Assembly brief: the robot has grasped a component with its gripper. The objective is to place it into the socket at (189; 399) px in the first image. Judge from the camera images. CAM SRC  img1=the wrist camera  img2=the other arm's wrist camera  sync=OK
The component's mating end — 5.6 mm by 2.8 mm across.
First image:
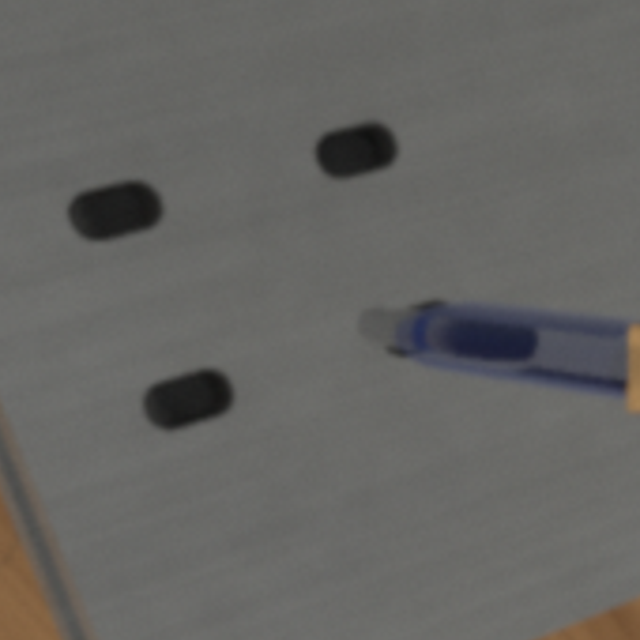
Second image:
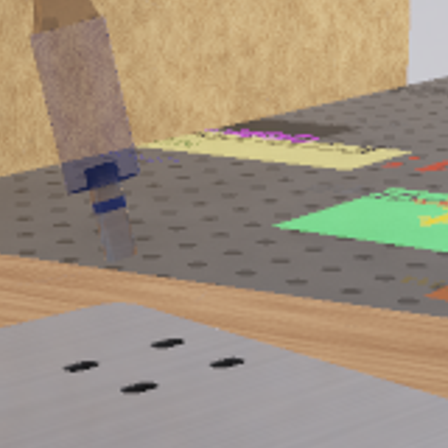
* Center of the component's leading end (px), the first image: [391, 326]
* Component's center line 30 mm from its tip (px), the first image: [616, 357]
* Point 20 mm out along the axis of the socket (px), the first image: [255, 396]
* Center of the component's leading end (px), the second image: [121, 257]
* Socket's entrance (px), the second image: [167, 343]
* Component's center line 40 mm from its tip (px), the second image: [65, 19]
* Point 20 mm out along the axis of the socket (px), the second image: [166, 232]
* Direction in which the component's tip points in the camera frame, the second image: [0.23, 0.93, 0.28]
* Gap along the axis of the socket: 17.9 mm
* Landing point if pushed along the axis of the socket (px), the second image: [124, 359]
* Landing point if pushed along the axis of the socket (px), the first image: [322, 334]

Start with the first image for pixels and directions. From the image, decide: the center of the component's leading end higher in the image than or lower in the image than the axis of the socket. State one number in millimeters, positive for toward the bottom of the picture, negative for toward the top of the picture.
-5.4

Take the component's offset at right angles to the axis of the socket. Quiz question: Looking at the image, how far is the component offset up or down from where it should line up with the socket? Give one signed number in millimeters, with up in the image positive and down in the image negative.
+5.4 mm

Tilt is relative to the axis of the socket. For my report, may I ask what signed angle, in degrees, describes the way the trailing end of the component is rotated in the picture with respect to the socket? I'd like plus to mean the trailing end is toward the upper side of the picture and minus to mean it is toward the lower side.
-5.8°

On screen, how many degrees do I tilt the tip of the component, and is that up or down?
5.8°, down

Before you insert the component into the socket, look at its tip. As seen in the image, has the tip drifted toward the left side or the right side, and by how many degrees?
The left side, 10.4 degrees

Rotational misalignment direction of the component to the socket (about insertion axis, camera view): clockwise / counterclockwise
clockwise

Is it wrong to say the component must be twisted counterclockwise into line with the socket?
No

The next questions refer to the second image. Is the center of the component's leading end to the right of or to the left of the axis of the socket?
Left

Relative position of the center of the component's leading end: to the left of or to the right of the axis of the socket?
Left
